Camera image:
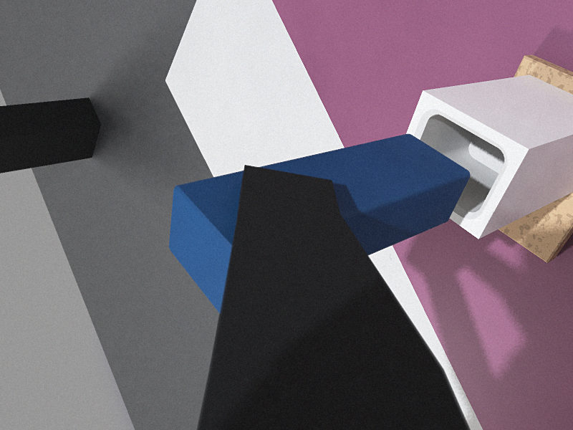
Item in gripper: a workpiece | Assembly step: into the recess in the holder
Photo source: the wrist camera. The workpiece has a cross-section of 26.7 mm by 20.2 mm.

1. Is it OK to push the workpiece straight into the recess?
Yes. It's lined up and straight, so push it straight in.
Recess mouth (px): (450, 164)
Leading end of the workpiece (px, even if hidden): (427, 177)
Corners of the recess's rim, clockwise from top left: (428, 110), (506, 155), (472, 218), (404, 171)
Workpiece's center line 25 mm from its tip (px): (377, 193)
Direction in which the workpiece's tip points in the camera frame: [0.77, -0.24, 0.59]
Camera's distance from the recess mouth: 18.6 cm
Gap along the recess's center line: 1.72 cm
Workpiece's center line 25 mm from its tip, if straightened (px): (377, 193)
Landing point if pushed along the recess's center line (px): (456, 167)
